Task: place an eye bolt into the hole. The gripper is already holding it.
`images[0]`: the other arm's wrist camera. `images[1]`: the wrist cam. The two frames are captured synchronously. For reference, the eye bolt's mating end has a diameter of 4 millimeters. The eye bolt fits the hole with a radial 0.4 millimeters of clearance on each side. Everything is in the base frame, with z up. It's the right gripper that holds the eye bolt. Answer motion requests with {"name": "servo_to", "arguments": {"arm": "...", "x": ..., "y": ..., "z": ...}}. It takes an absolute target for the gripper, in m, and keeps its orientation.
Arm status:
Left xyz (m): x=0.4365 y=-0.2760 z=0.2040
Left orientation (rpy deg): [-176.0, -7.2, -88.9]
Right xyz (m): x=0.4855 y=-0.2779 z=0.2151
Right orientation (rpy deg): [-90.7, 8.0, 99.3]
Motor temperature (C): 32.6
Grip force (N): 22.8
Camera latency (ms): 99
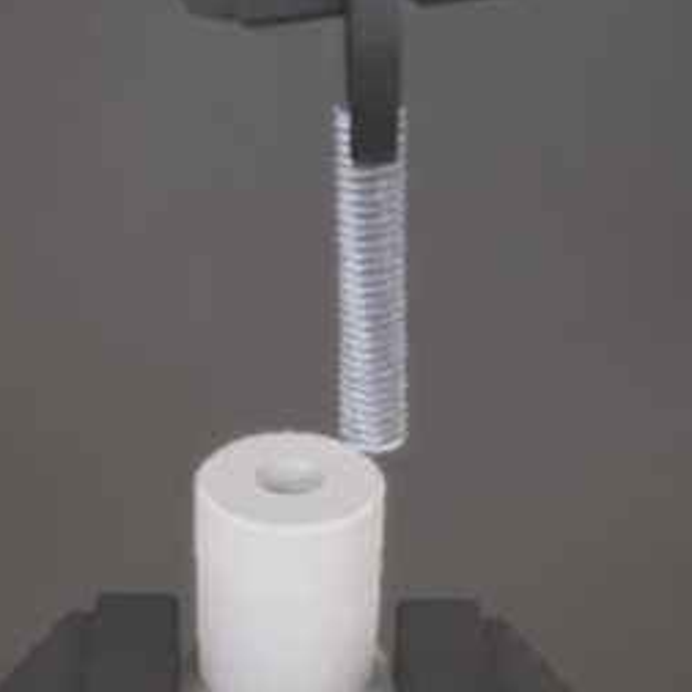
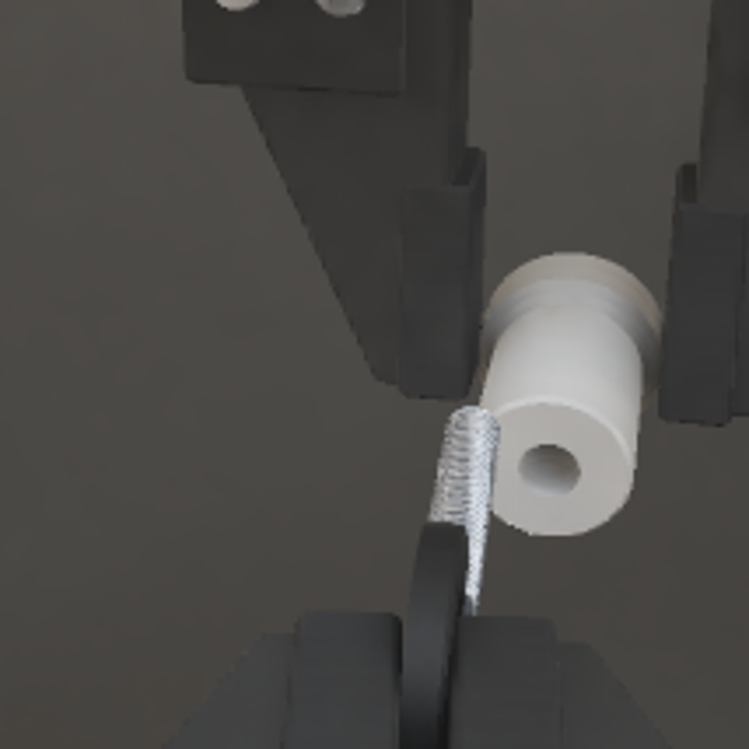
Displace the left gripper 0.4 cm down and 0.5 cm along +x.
{"name": "servo_to", "arguments": {"arm": "left", "x": 0.4415, "y": -0.2760, "z": 0.2000}}

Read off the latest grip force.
22.8 N
